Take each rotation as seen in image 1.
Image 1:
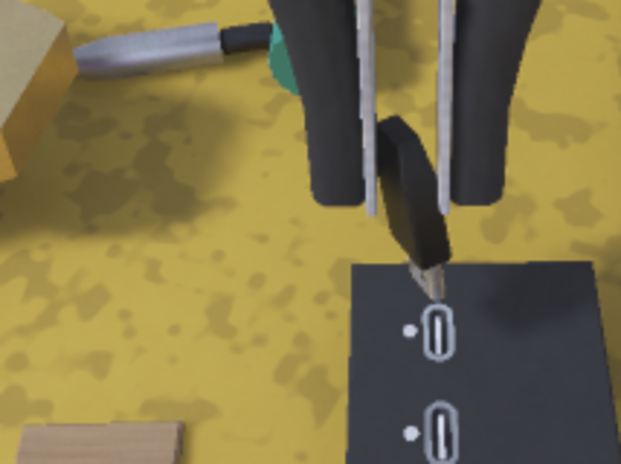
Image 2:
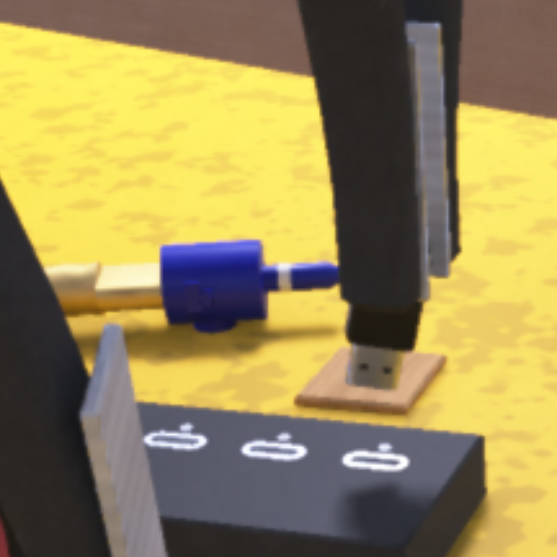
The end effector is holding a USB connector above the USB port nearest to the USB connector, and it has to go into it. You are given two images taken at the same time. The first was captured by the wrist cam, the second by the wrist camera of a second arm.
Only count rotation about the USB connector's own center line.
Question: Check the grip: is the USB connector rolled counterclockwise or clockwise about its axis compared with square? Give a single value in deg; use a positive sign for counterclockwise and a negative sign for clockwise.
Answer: +25
